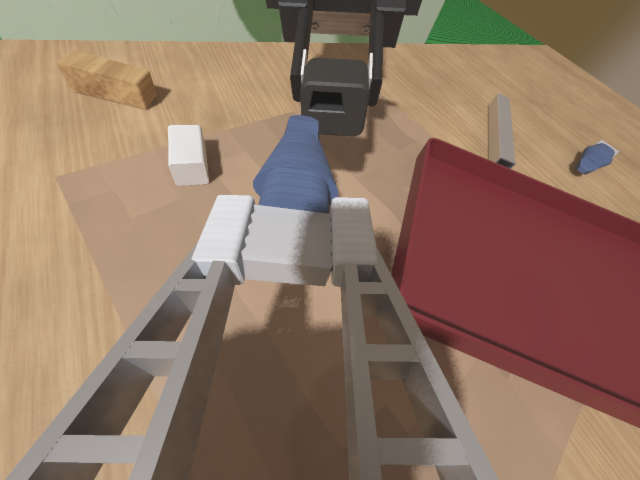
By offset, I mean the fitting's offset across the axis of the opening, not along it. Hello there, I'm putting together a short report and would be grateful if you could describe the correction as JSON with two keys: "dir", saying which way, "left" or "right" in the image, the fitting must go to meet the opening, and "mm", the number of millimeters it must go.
{"dir": "right", "mm": 9}
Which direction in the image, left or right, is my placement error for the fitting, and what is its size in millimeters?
Left, 9 mm
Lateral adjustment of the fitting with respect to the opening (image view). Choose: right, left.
Right
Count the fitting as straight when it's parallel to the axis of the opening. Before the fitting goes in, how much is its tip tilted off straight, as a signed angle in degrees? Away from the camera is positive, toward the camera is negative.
+6°
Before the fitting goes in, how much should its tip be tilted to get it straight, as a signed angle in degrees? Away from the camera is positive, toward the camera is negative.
-6°
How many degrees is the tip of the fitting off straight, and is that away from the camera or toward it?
6°, away from the camera
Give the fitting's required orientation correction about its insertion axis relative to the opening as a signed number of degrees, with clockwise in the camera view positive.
-8°
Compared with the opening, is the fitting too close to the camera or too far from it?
Too far
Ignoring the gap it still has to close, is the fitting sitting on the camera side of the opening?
No
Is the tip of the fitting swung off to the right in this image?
No.
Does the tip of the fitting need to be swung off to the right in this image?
Yes.
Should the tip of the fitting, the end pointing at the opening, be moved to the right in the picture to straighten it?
Yes
